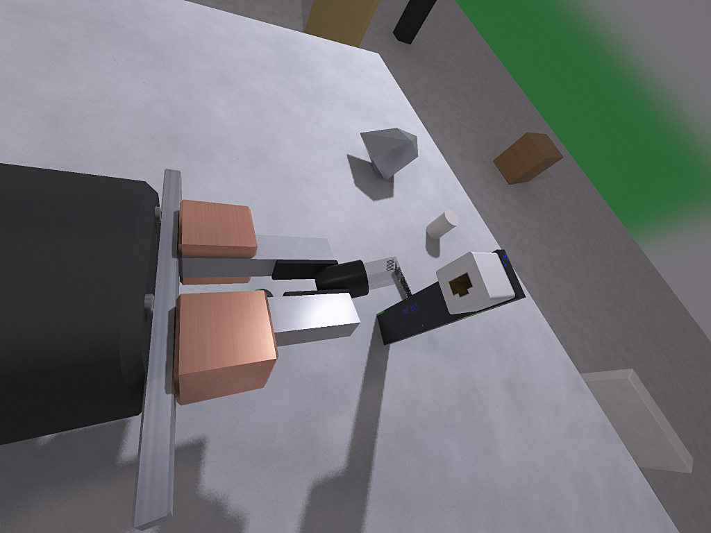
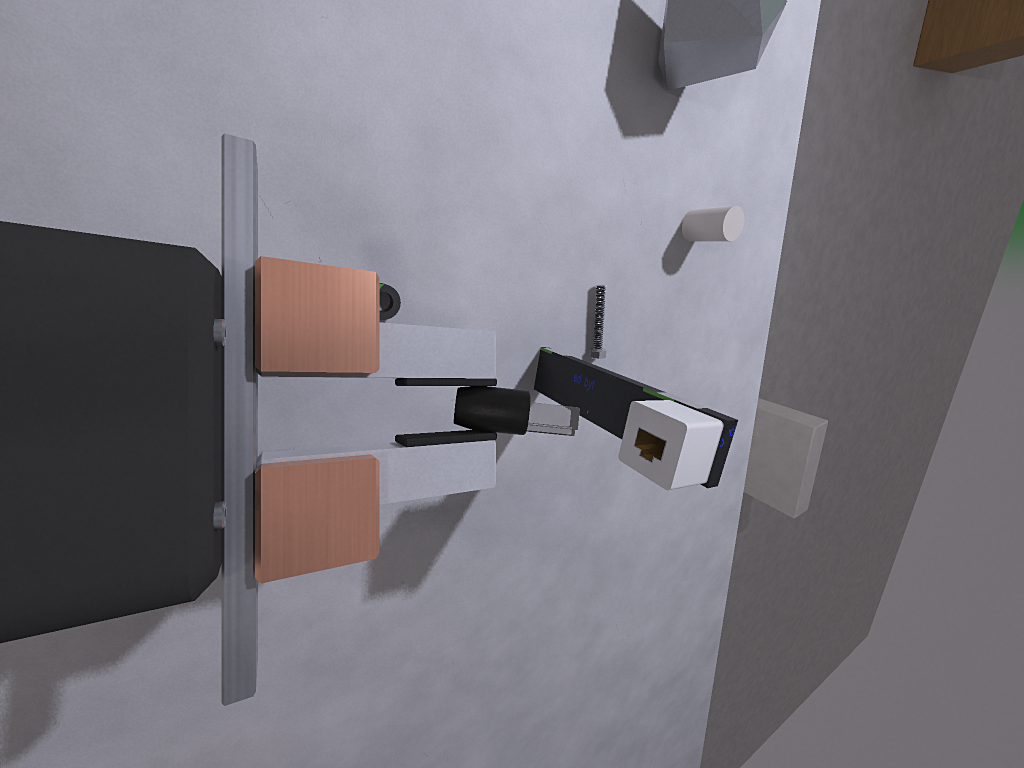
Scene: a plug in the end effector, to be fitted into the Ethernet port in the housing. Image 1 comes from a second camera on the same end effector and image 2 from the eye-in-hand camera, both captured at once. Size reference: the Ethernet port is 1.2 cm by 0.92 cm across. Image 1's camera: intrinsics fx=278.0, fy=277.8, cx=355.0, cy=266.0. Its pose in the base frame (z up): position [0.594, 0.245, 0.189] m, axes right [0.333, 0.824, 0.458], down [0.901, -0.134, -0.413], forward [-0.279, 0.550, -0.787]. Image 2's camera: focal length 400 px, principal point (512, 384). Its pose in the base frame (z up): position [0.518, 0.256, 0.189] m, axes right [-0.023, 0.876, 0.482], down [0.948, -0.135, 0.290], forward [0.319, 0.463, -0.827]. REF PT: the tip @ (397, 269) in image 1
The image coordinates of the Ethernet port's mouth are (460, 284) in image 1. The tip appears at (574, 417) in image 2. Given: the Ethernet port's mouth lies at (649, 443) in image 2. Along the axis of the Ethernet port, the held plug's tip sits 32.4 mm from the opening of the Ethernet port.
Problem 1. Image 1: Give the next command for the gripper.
Swing the plug's back end 11° up in the image and 25° closer to the camera, pivoting on its tip. Twist it 17° clockwise, as seen from its back end. Move the plug 0.0075 m down in the image and 0.0071 m closer to the camera. Then push it straight in.
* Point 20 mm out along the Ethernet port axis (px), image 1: (430, 285)
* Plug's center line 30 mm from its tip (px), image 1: (331, 284)
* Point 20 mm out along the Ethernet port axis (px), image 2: (606, 448)
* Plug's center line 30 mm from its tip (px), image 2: (477, 407)
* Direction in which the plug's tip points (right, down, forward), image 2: [0.99, 0.11, 0.07]
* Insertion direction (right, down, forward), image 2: [0.86, 0.00, 0.50]
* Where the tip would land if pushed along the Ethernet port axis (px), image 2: (647, 413)
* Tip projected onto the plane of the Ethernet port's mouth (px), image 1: (447, 269)
